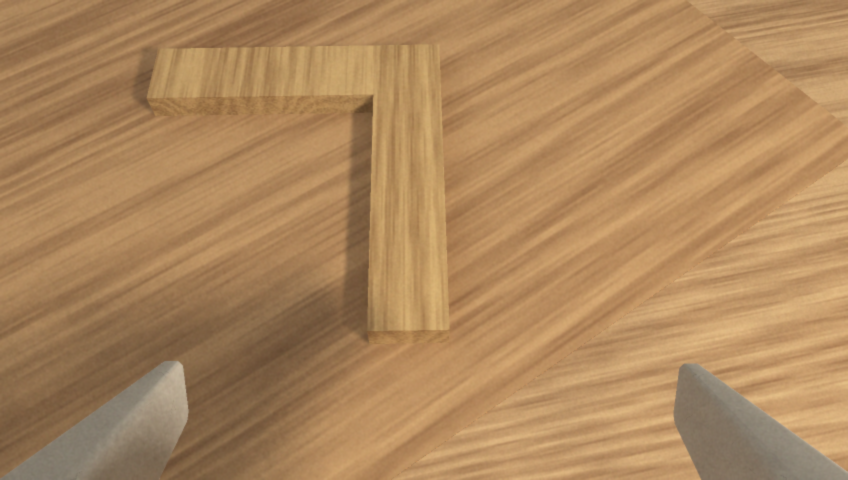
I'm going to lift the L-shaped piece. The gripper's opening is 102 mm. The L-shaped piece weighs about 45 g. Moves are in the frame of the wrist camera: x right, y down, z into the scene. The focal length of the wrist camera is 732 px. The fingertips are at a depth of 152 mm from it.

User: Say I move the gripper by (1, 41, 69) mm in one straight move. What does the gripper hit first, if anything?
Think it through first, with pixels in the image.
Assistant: Path of the gripper's tip: (430, 390) to (429, 479)
Height above the table: 97 mm to 16 mm
Nothing is in the way.
Answer: Nothing
